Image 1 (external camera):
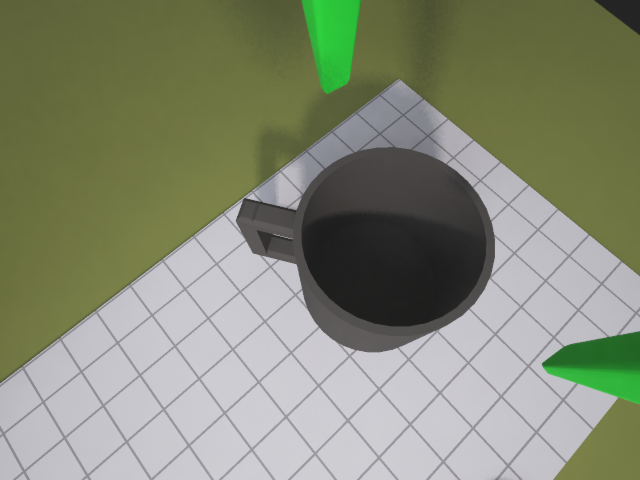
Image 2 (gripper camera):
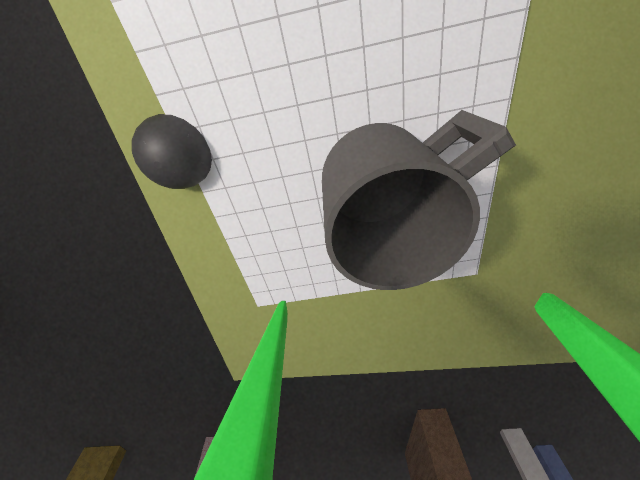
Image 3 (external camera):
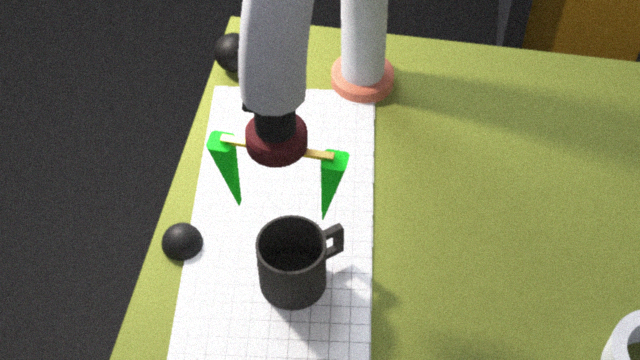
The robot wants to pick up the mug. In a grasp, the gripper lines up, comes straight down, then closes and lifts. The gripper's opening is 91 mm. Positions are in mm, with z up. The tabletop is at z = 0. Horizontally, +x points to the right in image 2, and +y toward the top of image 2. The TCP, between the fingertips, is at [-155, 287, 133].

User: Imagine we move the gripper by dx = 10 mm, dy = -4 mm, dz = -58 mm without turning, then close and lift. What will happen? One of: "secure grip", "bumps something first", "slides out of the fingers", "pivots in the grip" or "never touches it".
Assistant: secure grip

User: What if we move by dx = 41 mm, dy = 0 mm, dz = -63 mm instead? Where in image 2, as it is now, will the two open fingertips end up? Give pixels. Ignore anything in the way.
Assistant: [370, 218] and [533, 213]

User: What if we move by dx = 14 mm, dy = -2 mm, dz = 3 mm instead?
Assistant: [325, 315] and [579, 307]

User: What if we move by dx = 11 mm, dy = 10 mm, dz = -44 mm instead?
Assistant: [316, 221] and [507, 216]

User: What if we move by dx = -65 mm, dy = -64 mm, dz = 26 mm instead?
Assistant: [136, 461] and [355, 454]

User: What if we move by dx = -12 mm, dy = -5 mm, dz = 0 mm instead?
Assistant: [254, 316] and [499, 309]

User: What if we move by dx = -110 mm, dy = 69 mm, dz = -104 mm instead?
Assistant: [84, 69] and [257, 63]
